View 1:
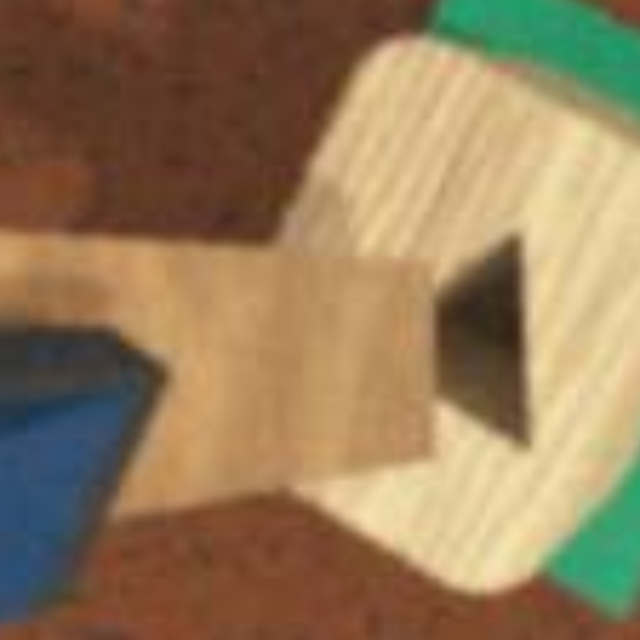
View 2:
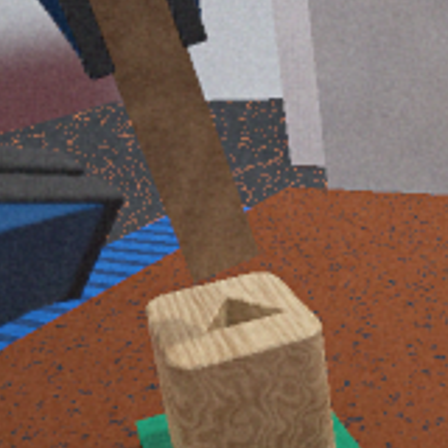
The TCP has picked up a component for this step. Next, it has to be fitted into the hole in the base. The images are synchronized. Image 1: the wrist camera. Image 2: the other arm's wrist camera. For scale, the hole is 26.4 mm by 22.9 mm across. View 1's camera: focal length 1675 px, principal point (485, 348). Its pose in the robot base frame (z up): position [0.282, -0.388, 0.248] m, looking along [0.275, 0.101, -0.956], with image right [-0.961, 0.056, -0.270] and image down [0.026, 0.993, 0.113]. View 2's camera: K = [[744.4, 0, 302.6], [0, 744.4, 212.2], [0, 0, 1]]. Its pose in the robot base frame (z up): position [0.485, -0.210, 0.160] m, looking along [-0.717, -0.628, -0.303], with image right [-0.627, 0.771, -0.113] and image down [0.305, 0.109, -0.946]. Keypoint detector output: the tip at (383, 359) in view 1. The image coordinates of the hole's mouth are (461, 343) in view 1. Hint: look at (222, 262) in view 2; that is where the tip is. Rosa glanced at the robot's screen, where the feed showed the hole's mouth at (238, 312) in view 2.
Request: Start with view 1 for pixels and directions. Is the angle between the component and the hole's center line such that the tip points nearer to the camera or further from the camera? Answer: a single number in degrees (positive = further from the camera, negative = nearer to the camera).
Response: -7.1
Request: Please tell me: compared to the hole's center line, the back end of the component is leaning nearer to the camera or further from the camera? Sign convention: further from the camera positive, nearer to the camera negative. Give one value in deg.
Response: 7.1
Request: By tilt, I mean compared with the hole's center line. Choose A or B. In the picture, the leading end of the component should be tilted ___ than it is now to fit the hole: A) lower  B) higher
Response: B
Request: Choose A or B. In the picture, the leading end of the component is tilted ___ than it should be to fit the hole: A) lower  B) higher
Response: A
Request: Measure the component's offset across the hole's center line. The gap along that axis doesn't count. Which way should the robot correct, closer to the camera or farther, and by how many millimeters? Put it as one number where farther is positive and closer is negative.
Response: -3.0 mm
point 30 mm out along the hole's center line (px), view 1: (376, 375)
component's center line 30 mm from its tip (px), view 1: (226, 368)
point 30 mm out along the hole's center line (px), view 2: (225, 222)
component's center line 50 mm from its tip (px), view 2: (165, 108)
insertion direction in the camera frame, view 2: [0.11, 0.95, 0.30]
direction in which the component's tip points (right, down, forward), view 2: [0.28, 0.89, 0.35]
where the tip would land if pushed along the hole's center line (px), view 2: (230, 316)
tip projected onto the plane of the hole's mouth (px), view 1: (434, 341)
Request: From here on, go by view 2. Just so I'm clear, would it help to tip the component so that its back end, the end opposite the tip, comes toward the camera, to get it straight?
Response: No
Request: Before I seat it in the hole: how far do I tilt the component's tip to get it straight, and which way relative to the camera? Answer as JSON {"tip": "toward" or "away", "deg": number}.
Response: {"tip": "toward", "deg": 2.1}
